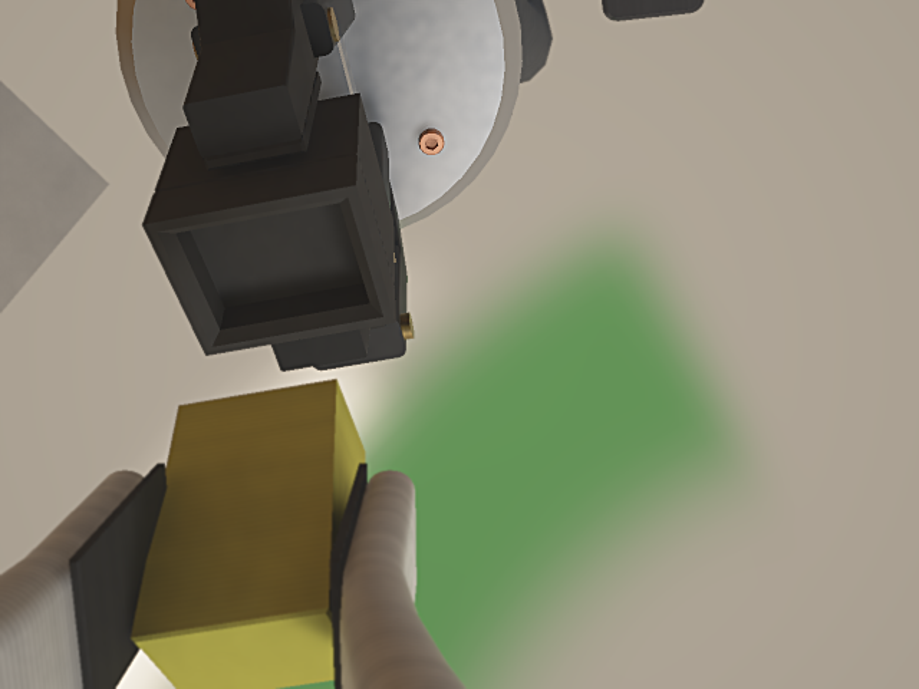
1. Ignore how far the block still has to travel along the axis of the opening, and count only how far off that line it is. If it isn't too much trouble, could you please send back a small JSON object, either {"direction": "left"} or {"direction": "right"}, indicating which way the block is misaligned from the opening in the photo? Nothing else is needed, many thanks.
{"direction": "right"}
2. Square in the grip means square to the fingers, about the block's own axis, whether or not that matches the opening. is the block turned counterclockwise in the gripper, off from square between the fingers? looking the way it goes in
yes
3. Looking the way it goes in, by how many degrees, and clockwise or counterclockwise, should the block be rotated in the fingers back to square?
It should be rotated 10° clockwise back to square.
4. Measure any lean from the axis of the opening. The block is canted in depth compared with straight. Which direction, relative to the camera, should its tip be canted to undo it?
Away from the camera
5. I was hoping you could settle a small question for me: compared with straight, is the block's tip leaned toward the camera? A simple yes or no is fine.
Yes
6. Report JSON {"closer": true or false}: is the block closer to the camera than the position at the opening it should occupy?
{"closer": false}
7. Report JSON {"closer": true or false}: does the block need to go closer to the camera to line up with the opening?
{"closer": true}
